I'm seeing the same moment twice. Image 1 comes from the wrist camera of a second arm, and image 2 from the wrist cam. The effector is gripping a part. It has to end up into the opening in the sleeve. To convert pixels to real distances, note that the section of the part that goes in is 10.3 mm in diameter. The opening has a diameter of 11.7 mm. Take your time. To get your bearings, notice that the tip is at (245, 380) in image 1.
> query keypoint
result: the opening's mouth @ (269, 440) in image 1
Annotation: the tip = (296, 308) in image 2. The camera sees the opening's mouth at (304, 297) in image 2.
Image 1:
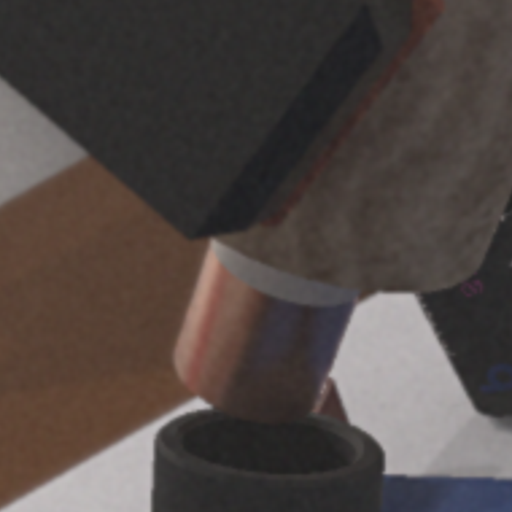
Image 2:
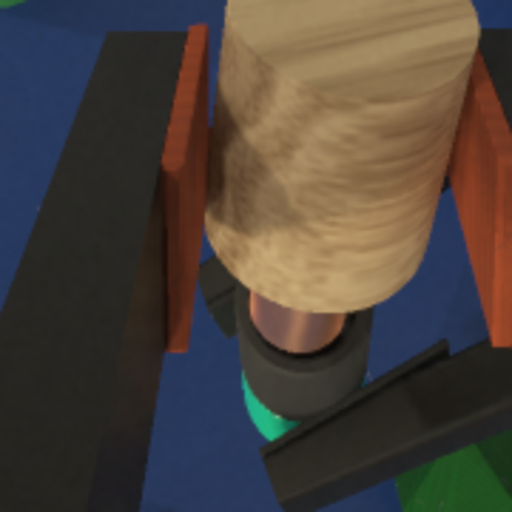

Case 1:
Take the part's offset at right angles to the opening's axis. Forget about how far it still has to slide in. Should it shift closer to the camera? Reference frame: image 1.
Yes

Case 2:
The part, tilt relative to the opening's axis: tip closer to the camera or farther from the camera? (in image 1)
farther

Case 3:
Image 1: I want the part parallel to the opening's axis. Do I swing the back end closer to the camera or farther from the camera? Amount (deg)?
farther, 14 degrees

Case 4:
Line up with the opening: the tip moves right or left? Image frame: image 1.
right

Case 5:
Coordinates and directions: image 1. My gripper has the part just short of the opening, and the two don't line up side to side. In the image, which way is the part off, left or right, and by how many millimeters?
Left, 1.9 mm
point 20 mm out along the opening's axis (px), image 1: (288, 149)
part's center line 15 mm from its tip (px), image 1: (312, 190)
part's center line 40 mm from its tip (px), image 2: (353, 6)
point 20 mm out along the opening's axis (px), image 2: (305, 219)
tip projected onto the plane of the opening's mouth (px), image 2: (296, 320)
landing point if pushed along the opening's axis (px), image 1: (241, 430)
